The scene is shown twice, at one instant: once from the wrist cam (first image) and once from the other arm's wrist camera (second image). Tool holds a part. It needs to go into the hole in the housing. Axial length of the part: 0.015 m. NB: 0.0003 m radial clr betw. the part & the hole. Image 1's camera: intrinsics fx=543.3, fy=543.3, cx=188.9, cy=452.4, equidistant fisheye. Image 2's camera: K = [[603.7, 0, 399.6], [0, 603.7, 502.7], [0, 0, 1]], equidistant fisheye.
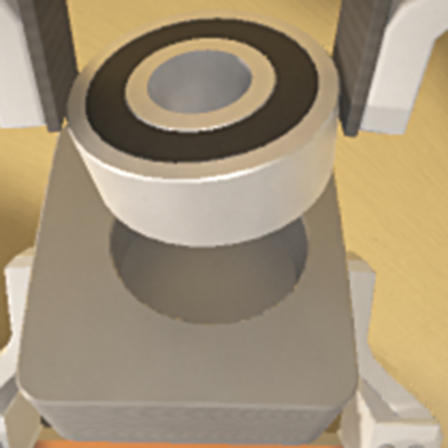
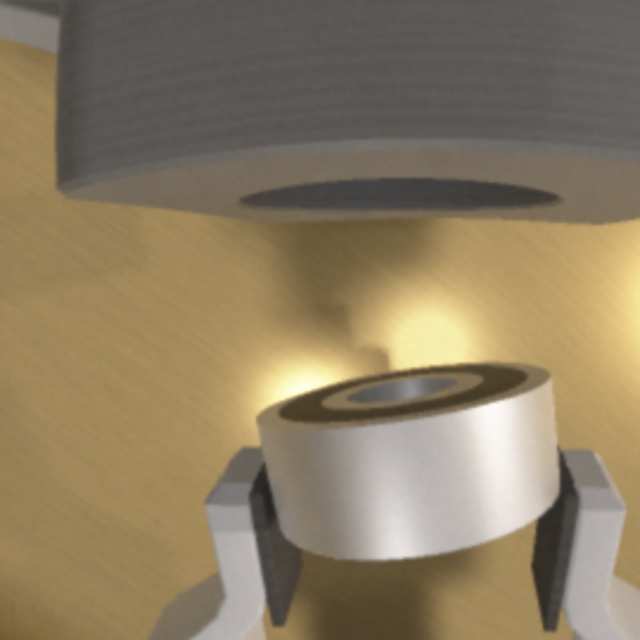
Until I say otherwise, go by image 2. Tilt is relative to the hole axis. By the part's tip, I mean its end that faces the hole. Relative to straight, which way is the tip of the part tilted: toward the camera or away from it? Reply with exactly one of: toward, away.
away

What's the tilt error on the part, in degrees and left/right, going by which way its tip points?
8° left
